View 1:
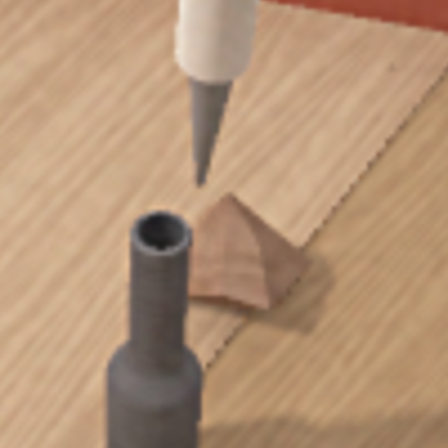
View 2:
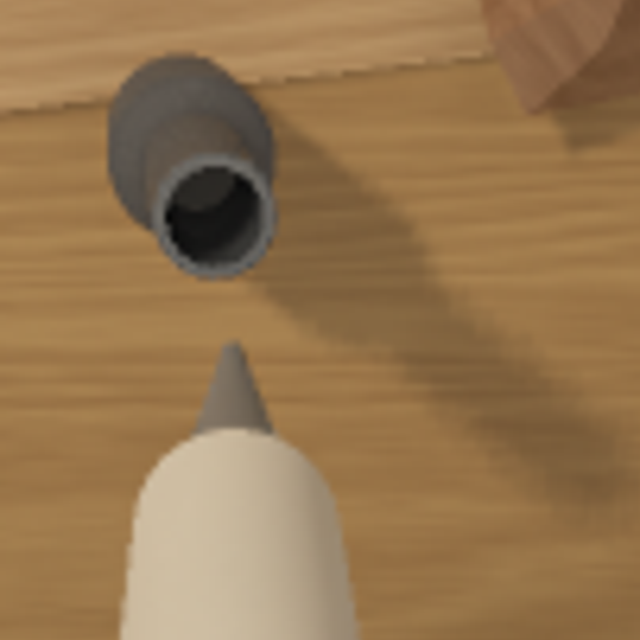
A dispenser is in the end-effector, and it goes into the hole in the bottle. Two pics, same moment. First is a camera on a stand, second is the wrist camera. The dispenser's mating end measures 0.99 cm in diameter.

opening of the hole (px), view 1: (161, 231)
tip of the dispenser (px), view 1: (199, 183)
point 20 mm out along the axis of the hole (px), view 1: (164, 165)
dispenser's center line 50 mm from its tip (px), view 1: (218, 12)
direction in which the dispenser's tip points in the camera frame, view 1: [-0.08, 0.46, 0.88]
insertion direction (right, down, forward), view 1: [-0.06, 0.55, 0.83]
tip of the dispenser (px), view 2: (232, 351)
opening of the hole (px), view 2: (215, 216)
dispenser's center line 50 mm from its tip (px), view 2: (238, 608)
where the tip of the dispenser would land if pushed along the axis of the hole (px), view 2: (217, 304)
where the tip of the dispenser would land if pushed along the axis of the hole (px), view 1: (195, 251)

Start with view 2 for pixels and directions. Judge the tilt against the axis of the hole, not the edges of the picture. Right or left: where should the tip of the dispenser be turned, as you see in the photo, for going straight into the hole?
left

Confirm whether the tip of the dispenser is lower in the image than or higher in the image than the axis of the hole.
lower

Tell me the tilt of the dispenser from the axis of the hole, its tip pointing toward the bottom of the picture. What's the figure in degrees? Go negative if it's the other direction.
-4.5

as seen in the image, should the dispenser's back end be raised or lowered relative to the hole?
it should be raised.

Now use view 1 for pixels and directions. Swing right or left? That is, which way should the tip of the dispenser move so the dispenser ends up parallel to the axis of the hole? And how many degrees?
right, 1.4°

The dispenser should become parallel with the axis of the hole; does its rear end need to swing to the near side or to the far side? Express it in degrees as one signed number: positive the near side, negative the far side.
-5.7

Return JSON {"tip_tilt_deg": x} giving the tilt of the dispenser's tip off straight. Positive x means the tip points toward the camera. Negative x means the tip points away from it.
{"tip_tilt_deg": -5.7}
